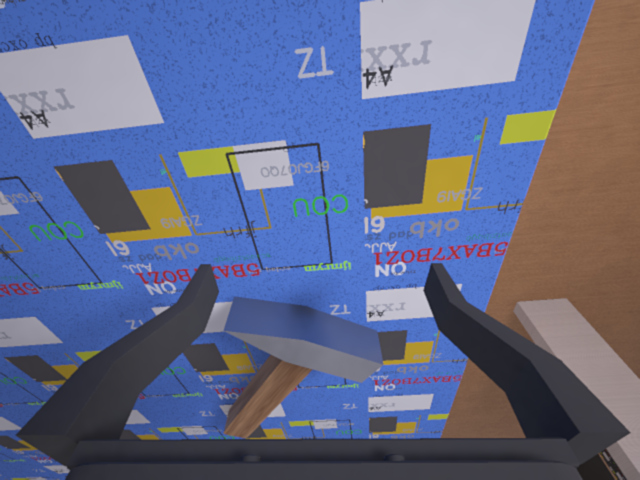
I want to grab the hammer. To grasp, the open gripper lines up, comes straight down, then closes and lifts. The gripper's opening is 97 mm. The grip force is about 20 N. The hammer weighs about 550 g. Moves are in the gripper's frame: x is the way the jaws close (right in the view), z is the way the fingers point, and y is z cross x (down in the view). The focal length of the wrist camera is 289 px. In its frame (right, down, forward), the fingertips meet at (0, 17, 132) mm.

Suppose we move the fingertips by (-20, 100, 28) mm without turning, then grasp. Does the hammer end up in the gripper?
No.

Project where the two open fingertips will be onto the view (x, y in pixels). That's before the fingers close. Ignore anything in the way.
(229, 349) and (360, 348)

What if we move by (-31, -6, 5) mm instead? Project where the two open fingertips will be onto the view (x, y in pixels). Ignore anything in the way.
(148, 260) and (358, 259)
